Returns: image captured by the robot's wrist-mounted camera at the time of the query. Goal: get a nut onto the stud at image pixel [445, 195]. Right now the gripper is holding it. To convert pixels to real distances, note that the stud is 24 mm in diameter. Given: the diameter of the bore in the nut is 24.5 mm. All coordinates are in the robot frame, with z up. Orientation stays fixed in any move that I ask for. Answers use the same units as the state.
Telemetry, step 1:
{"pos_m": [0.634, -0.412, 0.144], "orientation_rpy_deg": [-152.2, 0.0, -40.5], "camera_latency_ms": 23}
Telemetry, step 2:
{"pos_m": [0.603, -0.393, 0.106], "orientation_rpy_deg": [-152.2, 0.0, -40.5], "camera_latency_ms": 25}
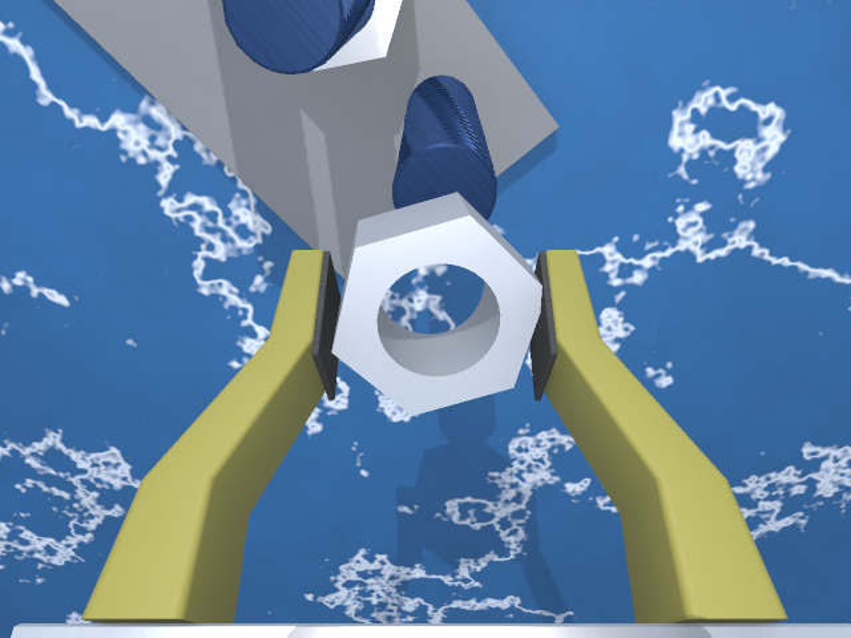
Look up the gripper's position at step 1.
[0.634, -0.412, 0.144]
